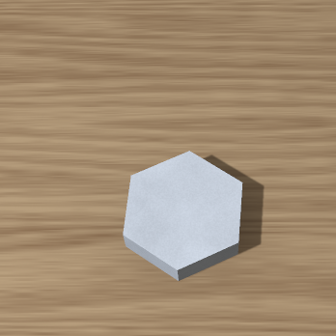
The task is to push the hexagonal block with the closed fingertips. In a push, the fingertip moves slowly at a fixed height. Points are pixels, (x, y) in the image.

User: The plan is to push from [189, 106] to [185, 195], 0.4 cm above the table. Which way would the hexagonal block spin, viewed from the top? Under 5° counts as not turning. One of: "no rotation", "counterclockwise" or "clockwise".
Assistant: no rotation
